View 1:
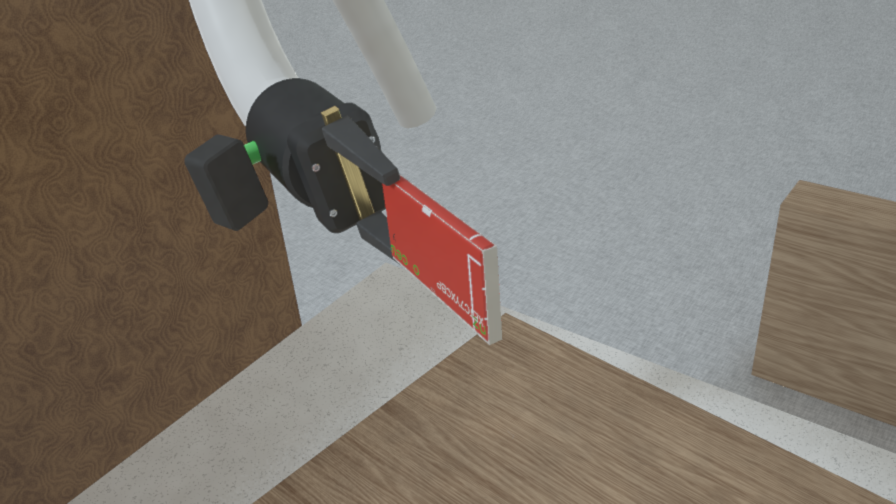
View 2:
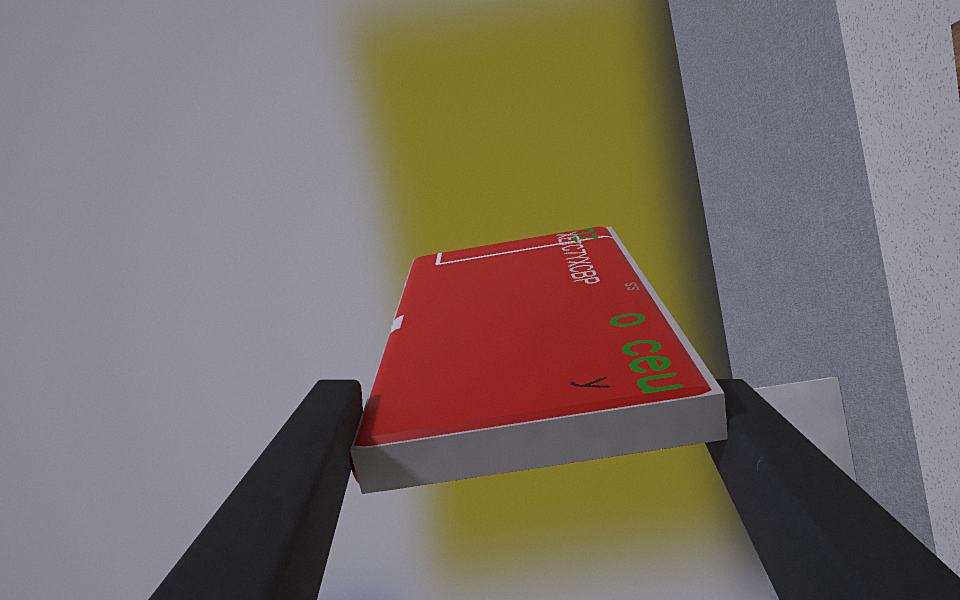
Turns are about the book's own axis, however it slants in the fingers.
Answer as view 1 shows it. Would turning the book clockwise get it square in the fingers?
No
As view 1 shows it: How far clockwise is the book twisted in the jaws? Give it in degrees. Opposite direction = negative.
10
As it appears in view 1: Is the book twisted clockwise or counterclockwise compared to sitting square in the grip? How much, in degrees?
Clockwise, 10 deg
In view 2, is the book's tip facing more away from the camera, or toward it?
Away
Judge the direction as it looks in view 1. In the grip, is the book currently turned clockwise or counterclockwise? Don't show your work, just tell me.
Clockwise
